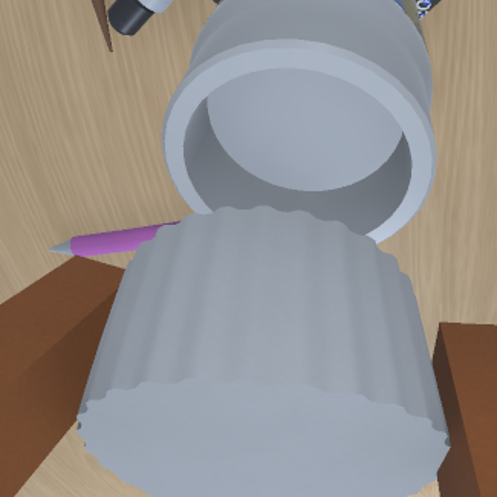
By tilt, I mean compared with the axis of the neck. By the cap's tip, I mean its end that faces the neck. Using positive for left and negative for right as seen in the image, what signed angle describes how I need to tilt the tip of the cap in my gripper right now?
-4°

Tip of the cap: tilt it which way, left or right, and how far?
4° to the right

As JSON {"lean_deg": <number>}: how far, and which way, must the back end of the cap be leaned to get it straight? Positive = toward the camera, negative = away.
{"lean_deg": -6}

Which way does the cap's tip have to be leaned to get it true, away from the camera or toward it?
Toward

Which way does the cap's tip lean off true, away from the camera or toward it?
Away

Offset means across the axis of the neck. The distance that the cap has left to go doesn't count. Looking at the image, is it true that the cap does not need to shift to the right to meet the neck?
No

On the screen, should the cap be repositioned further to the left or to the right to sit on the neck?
It should be repositioned further to the right.

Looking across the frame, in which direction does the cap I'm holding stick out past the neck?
To the left.

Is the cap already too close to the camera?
No

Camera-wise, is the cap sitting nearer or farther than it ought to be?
farther

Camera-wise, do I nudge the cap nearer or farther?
nearer
